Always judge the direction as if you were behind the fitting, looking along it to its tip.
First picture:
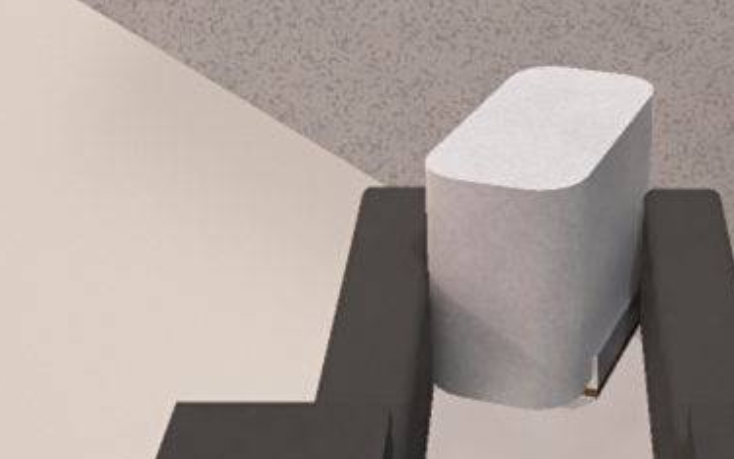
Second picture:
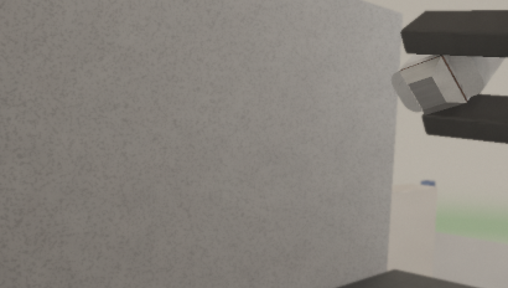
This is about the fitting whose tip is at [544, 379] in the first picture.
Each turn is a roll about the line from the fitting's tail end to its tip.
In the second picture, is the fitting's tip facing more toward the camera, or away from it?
toward
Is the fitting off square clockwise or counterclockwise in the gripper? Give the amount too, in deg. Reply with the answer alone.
clockwise, 19°
